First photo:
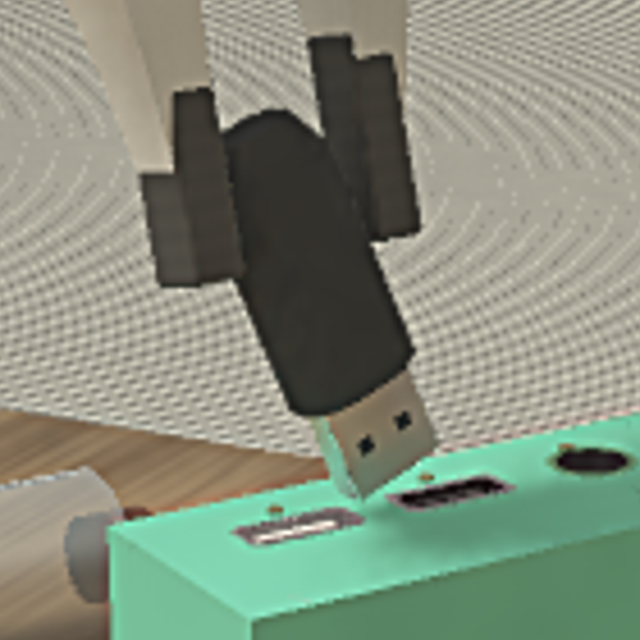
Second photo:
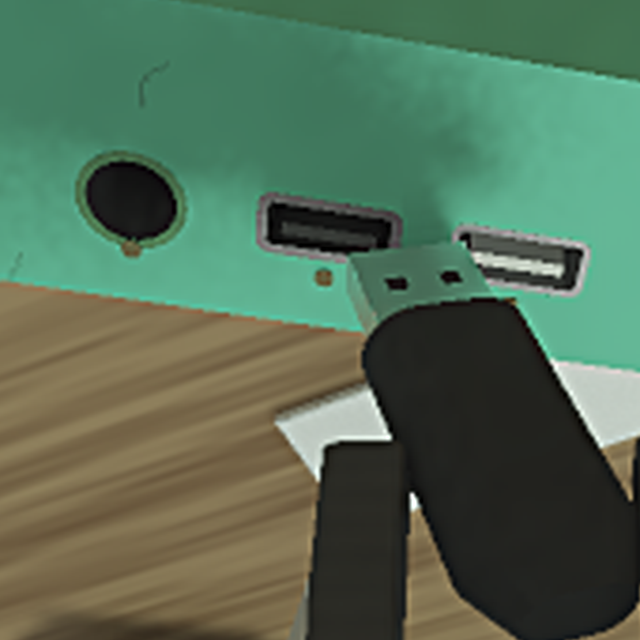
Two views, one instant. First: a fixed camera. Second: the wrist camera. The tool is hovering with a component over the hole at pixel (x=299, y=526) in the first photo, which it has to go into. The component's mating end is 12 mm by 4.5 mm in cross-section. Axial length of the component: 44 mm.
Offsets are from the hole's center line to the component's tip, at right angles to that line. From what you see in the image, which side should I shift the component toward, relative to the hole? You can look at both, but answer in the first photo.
The left
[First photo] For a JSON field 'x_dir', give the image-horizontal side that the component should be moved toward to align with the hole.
left
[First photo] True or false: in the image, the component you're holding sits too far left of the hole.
False
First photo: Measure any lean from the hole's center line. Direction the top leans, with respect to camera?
Toward the camera.
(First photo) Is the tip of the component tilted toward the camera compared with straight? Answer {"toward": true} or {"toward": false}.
{"toward": false}
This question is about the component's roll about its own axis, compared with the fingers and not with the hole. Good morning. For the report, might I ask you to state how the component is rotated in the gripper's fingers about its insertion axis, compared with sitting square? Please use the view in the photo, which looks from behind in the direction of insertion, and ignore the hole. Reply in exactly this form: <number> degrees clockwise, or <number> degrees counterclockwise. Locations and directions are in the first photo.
9 degrees clockwise
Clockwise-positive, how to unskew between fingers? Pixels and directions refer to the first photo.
-9°
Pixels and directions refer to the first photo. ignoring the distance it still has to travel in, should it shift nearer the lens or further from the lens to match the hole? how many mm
nearer the lens, 5.4 mm
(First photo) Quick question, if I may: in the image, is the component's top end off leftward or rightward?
It is off 19° leftward.
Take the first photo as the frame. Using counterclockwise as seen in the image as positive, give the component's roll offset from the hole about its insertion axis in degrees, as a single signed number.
4
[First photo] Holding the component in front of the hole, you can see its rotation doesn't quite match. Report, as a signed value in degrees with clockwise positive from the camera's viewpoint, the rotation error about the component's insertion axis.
-4 degrees
